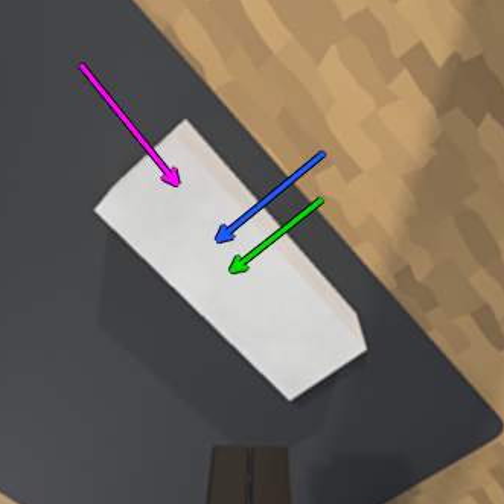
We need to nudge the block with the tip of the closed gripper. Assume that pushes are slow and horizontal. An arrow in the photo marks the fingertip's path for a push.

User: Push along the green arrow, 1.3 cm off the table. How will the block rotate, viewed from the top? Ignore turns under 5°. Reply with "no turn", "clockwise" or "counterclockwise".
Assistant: no turn
